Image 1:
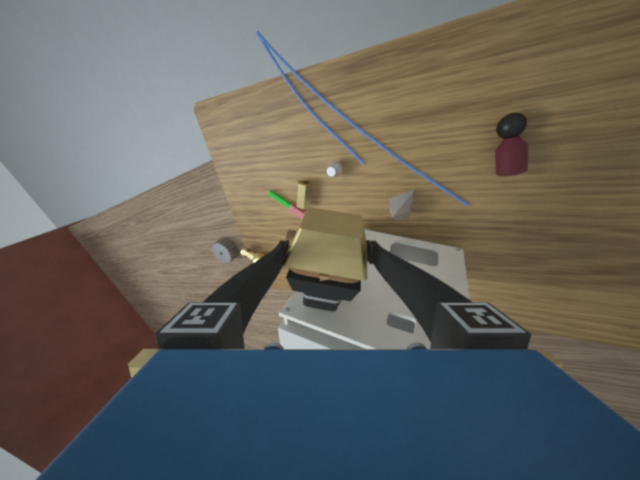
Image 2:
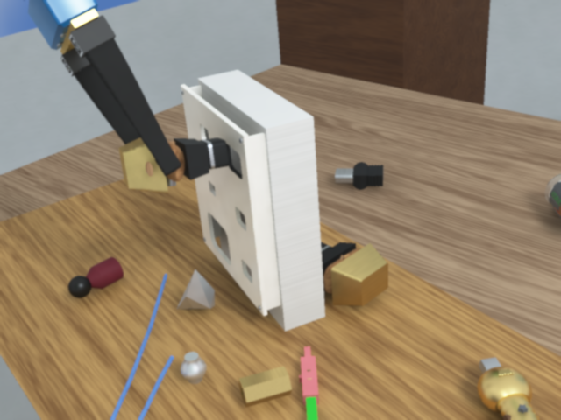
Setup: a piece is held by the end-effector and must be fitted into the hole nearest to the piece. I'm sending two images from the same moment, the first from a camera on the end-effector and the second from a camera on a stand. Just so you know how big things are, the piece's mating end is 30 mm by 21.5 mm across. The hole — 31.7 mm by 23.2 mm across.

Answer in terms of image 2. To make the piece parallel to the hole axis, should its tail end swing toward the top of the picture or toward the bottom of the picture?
Down
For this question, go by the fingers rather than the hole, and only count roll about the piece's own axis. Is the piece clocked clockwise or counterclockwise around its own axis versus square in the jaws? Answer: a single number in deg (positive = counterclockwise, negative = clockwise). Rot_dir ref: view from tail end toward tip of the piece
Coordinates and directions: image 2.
-9
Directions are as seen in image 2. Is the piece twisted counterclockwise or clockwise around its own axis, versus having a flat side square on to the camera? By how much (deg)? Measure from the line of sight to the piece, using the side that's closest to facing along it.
8° clockwise
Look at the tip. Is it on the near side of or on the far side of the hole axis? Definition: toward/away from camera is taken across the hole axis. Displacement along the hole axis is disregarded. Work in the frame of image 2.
Near side
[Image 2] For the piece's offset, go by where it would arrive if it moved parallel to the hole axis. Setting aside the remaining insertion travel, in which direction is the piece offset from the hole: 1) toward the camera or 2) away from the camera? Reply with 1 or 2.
1
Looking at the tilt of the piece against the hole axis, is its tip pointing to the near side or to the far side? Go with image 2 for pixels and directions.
Near side
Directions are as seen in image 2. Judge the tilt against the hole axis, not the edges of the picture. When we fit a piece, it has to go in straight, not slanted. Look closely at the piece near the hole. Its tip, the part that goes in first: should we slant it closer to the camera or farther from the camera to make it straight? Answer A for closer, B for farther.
B
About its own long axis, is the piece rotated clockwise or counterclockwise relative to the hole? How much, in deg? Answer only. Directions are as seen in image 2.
15° counterclockwise
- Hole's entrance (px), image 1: (324, 297)
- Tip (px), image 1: (321, 299)
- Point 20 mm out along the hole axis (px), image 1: (324, 280)
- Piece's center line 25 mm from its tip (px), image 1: (324, 279)
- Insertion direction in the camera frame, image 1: [0.01, 0.85, 0.53]
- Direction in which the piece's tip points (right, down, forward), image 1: [-0.09, 0.79, 0.60]
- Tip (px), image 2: (223, 151)
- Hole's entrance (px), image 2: (233, 161)
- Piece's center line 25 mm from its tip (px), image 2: (193, 156)
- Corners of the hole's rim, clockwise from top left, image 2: (225, 141), (239, 154), (242, 181), (228, 167)
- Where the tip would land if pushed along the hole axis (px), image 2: (231, 149)
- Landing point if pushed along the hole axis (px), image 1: (321, 305)
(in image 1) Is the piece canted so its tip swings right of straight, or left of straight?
Left
